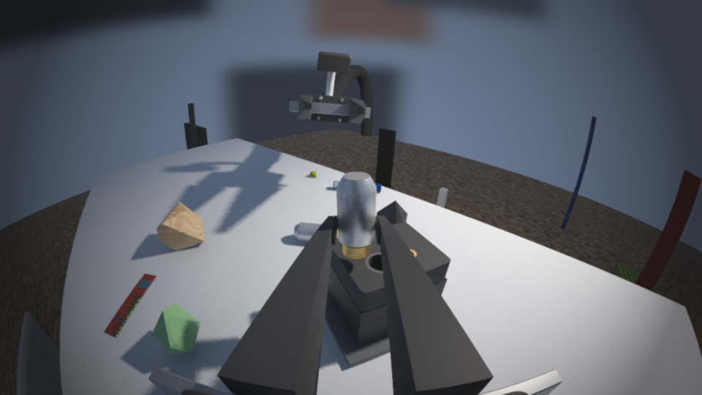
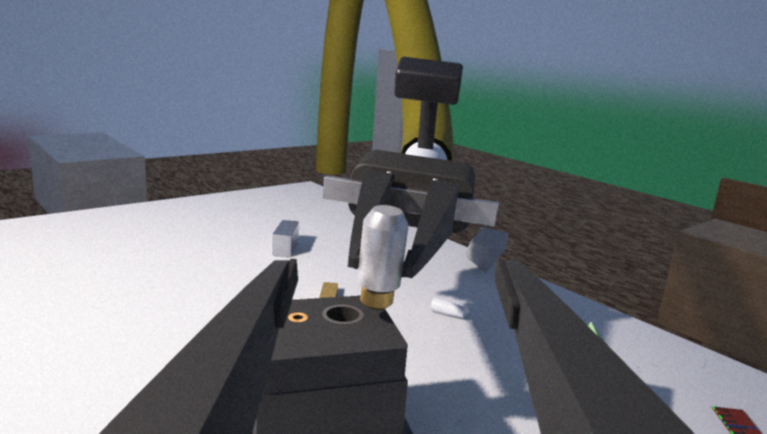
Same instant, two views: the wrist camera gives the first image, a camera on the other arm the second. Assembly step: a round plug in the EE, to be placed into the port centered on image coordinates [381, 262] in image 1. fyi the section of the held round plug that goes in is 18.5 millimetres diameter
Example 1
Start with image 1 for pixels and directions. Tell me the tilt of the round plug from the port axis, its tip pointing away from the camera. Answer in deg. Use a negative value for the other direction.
-1.6
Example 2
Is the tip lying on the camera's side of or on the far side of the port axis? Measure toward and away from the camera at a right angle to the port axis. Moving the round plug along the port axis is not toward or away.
camera's side
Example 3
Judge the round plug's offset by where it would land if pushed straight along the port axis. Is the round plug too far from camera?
No
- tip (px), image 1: (356, 254)
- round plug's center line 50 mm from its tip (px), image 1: (356, 185)
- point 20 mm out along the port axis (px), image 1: (384, 239)
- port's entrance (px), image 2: (342, 314)
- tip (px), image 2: (376, 304)
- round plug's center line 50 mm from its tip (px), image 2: (386, 220)
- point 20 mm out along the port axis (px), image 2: (344, 281)
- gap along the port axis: 8.0 mm
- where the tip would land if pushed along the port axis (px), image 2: (375, 317)
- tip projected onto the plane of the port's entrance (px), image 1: (355, 263)
